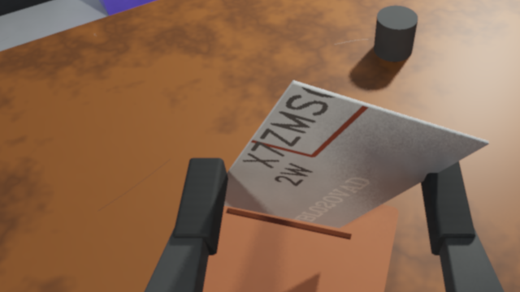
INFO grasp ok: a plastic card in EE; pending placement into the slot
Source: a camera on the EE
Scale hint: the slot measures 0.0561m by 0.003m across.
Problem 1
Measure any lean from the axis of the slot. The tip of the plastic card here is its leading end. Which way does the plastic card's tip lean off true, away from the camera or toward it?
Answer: Away
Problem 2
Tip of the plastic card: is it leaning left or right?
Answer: Left.
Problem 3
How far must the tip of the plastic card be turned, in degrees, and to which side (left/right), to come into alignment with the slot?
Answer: 22 degrees, right
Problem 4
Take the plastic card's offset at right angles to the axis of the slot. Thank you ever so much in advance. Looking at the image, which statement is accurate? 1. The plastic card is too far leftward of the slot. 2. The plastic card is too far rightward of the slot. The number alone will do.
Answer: 1
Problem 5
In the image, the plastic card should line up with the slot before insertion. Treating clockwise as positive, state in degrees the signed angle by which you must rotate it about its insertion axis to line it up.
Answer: +14°
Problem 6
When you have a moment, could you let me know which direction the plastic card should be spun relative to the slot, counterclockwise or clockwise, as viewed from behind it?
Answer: Clockwise
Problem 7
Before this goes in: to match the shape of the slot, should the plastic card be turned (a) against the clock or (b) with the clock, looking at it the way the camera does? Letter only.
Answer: b
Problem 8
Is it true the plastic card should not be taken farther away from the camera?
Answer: No
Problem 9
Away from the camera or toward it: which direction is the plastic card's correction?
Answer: Away from the camera.
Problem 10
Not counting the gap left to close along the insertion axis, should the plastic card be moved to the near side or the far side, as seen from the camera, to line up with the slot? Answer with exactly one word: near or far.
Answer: far
